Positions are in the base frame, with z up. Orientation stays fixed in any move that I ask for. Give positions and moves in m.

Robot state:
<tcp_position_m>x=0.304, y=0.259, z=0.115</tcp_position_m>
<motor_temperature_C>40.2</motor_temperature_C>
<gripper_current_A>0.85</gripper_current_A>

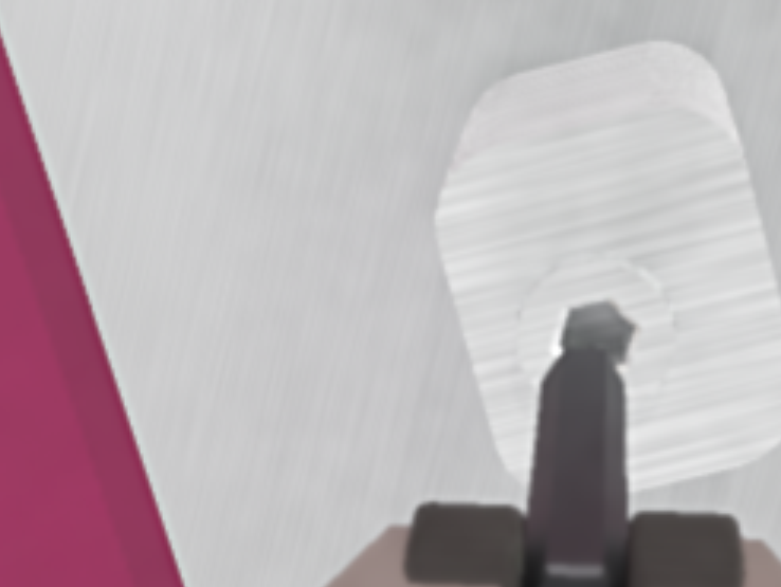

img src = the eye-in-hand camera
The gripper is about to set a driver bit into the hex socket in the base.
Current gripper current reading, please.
0.85 A

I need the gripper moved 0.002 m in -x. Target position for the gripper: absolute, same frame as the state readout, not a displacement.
x=0.302, y=0.259, z=0.115
